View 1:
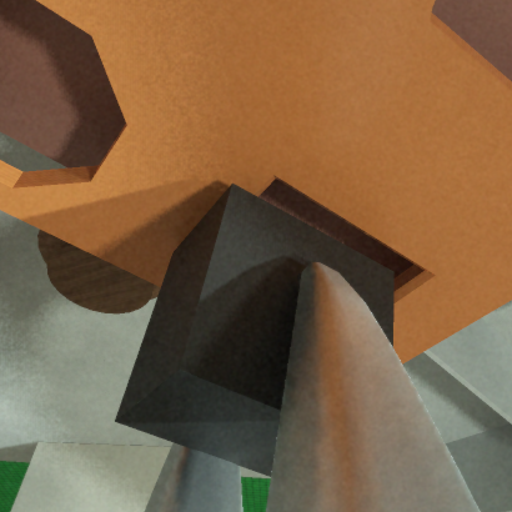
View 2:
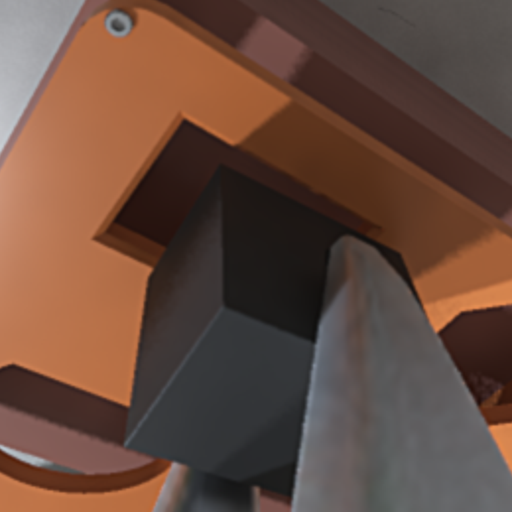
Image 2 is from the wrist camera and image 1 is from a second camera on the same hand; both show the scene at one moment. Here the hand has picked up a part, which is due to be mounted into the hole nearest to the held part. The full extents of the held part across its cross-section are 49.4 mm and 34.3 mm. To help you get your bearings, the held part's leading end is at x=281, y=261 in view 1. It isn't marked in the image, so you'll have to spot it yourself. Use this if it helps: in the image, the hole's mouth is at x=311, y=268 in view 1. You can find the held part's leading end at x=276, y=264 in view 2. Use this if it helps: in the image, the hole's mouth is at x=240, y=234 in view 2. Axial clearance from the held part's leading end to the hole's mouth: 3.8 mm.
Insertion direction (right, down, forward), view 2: [-0.06, -0.57, 0.82]
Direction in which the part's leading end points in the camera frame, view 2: [-0.13, -0.50, 0.86]
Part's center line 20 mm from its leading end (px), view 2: x=284, y=319
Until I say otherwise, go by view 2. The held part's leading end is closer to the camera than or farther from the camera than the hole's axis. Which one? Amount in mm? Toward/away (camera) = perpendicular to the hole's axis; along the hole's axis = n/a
6.0 mm farther
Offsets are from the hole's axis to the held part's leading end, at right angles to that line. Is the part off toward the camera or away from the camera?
away from the camera
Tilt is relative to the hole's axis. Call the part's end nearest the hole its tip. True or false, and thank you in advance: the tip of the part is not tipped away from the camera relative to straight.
False
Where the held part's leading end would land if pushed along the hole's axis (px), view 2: x=276, y=254
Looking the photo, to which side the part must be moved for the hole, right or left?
Left
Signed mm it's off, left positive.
-8.7 mm
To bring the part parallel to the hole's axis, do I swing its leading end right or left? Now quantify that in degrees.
4° right
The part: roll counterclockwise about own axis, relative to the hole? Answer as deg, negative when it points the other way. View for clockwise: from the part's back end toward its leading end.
3
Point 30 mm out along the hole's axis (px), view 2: x=235, y=327
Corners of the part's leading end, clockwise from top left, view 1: x=232, y=182, x=394, y=271, x=318, y=322, x=173, y=252
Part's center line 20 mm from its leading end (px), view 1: x=269, y=324
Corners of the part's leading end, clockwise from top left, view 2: x=220, y=162, x=400, y=252, x=322, y=348, x=147, y=277
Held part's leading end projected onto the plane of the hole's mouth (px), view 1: x=282, y=251
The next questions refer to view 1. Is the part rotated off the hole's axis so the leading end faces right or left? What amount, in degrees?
4° right
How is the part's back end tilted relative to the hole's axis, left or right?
Left
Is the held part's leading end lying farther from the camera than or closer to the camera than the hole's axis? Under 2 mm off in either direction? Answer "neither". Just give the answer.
Closer
